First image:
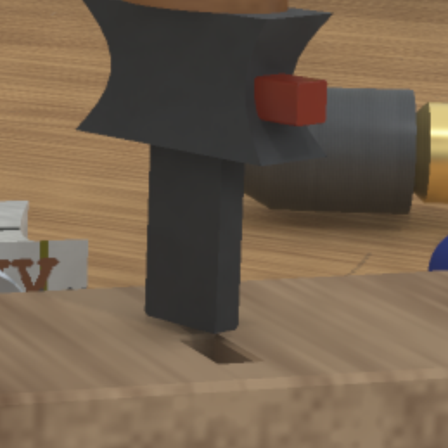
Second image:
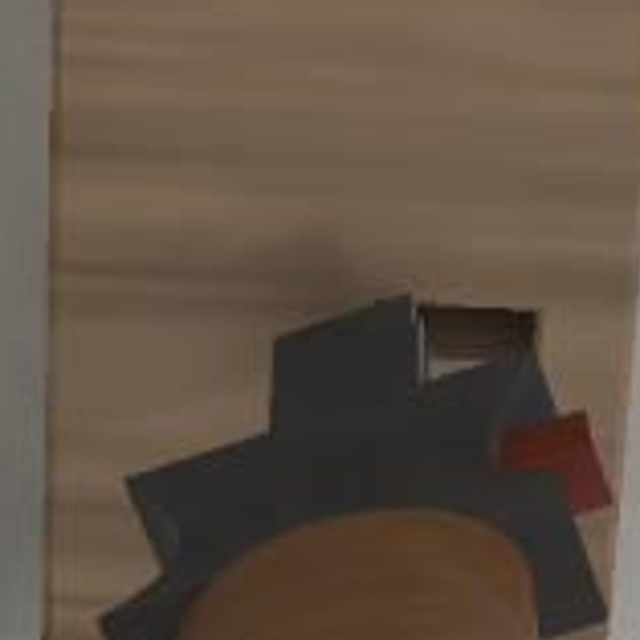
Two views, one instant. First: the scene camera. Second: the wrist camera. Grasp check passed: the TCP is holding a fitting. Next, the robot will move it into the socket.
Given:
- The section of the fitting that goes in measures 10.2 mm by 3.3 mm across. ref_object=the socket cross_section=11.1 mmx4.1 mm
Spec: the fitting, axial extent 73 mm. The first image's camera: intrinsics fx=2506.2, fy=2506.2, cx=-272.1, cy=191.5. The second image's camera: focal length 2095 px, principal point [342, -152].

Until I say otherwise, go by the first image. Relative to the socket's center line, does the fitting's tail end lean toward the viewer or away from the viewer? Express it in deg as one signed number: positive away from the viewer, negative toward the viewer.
0.0
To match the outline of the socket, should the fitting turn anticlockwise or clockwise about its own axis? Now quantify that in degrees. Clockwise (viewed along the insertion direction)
clockwise, 22.2°
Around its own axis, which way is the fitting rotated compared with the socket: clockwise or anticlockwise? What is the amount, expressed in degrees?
anticlockwise, 22.2°
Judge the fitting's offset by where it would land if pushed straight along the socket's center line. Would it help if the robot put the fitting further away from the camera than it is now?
No
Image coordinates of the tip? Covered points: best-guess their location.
[190, 322]
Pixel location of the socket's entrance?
[217, 348]
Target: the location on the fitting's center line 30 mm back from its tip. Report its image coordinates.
[201, 34]
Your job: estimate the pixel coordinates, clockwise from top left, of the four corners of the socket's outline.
[176, 336], [214, 334], [259, 360], [220, 363]
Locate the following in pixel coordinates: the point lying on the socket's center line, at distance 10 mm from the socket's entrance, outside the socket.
[221, 251]
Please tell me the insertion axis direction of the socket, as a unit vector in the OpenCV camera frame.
[0.00, 0.98, 0.19]
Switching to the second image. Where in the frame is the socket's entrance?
[456, 336]
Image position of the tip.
[350, 333]
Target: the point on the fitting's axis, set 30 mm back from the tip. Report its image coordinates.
[353, 585]
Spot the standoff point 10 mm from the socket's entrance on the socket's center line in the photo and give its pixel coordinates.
[464, 407]
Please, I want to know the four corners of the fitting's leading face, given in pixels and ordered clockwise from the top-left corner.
[278, 335], [409, 293], [423, 332], [293, 374]
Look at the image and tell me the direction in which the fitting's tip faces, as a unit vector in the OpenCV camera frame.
[0.00, -0.24, 0.97]
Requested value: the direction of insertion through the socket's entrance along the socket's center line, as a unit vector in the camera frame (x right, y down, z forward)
[0.00, -0.24, 0.97]
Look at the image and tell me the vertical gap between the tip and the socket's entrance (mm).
1 mm
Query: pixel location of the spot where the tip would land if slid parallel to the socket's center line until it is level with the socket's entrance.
[350, 328]
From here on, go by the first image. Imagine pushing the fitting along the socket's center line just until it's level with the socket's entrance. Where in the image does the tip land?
[190, 330]
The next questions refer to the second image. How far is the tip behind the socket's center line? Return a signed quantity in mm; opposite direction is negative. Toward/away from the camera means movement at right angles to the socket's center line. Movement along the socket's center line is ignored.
-1
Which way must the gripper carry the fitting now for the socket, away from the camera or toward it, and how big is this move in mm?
Away from the camera, 1 mm.
